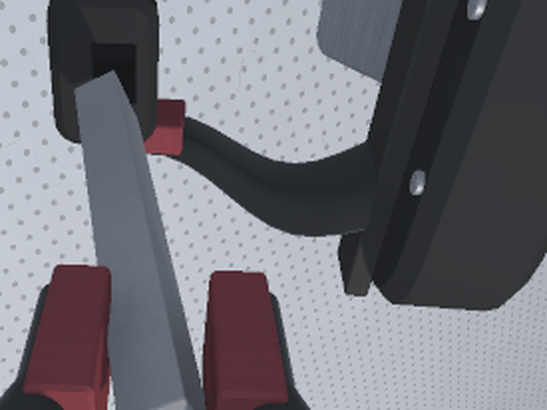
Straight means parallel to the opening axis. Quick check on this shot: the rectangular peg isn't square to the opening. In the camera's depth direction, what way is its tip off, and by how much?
Toward the camera, 4°
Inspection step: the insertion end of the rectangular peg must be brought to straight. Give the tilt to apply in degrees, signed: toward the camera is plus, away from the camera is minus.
-4°
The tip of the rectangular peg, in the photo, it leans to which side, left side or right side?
left
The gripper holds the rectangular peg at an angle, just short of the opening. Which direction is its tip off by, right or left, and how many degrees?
Left, 6 degrees
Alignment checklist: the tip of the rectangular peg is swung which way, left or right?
left
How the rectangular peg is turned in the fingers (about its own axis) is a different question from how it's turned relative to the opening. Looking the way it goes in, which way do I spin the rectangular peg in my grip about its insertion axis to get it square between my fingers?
Clockwise
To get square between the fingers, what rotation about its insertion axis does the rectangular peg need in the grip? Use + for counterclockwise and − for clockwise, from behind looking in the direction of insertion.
-24°
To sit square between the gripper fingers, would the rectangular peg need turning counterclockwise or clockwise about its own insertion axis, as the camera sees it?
Clockwise
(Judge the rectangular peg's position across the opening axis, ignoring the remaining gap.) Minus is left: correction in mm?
1 mm
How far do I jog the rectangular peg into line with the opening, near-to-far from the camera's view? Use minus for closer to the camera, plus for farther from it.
-2 mm
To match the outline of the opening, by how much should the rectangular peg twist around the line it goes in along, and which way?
Clockwise, 24°.
